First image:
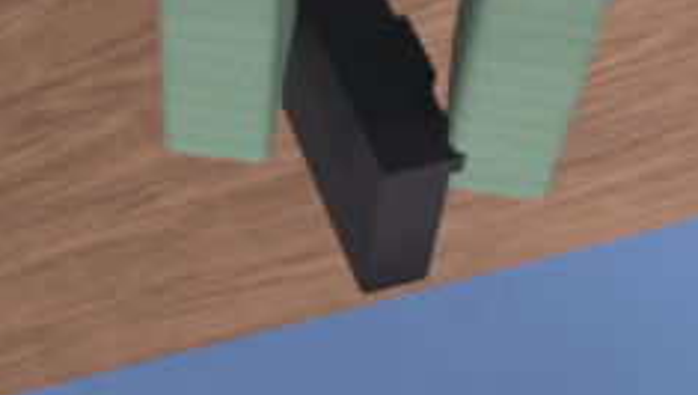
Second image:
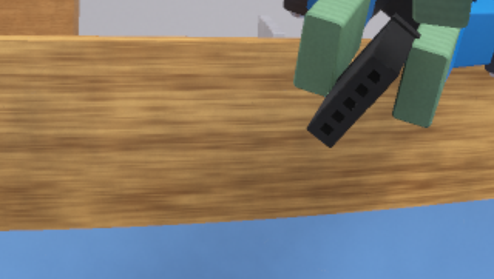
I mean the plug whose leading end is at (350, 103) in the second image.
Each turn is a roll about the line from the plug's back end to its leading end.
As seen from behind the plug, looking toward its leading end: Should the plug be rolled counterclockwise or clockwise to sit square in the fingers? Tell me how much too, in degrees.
Clockwise, 26 degrees
